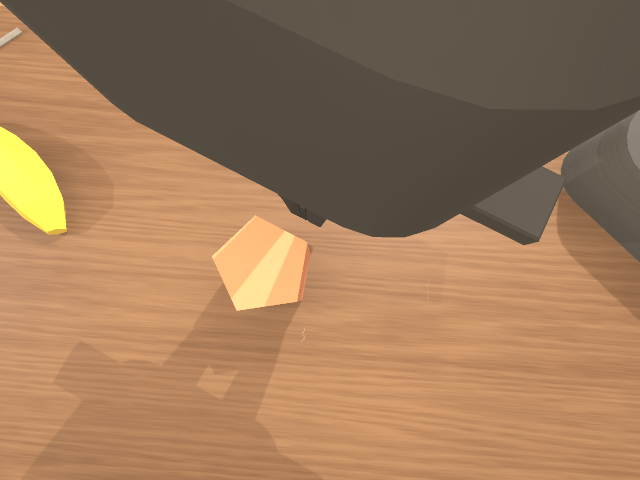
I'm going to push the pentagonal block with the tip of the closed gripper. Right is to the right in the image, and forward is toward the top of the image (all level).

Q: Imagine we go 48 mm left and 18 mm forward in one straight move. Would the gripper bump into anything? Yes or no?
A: No
